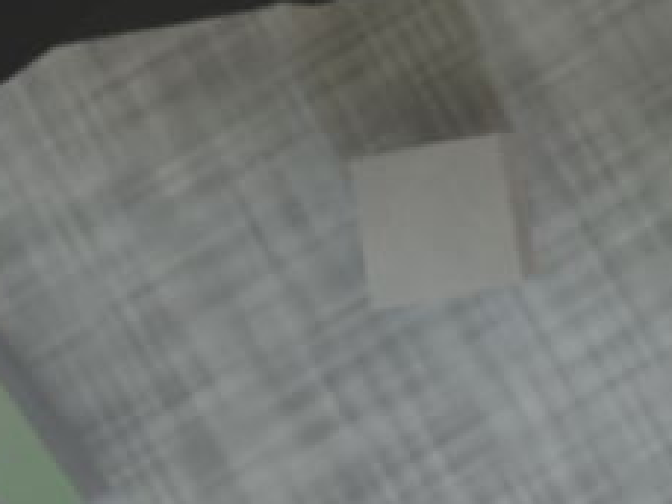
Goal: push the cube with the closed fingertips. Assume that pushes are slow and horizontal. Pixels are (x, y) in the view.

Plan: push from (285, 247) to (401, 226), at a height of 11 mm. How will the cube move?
It slides along with almost no turn.
